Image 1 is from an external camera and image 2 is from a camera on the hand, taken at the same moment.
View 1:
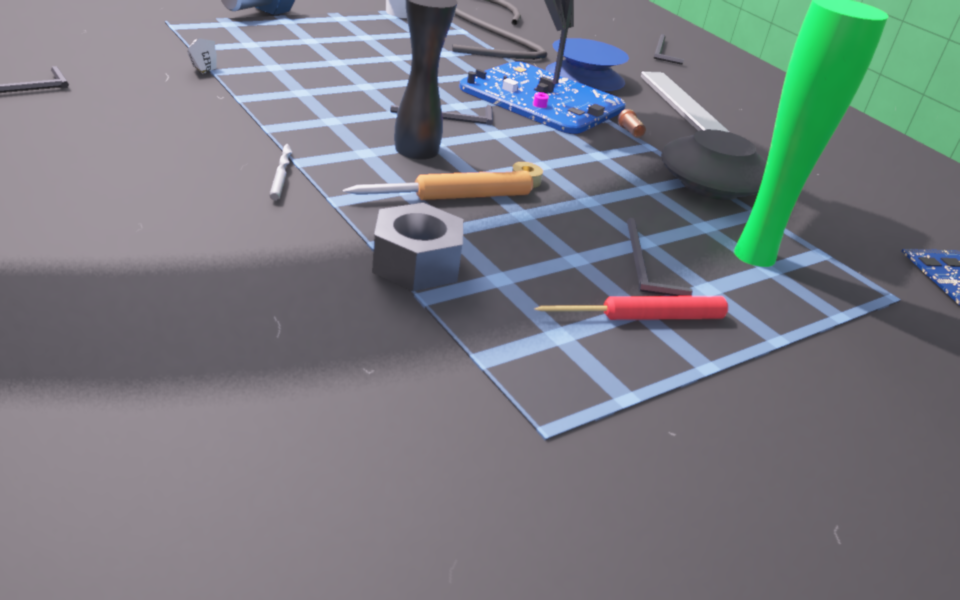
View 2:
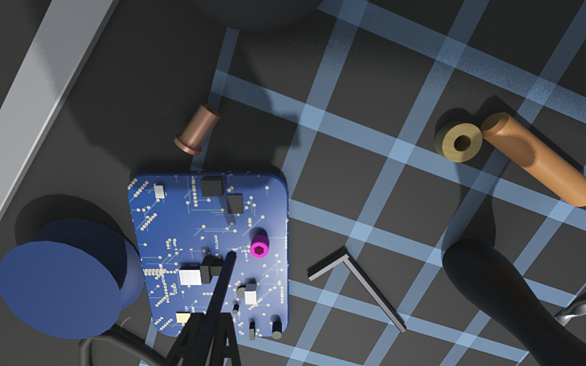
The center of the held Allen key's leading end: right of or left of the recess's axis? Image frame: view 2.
Left

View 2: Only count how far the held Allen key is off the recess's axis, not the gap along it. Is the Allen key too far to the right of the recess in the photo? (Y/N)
N
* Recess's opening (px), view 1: (541, 95)
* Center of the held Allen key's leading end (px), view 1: (555, 83)
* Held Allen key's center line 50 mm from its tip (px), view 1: (568, 7)
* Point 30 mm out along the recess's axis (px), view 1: (550, 51)
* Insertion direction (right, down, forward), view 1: [-0.13, 0.81, 0.57]
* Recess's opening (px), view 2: (259, 250)
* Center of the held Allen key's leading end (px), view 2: (232, 254)
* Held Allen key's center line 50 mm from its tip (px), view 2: (200, 352)
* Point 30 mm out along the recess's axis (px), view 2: (250, 293)
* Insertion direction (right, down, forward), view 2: [0.00, -0.33, 0.94]
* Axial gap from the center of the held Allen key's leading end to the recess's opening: 6.6 mm
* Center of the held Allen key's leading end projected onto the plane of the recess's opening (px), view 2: (234, 246)
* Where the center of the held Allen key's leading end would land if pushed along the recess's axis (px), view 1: (553, 92)

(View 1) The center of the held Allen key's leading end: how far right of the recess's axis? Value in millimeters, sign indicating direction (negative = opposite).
+7.4

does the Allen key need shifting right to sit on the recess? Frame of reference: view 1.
no
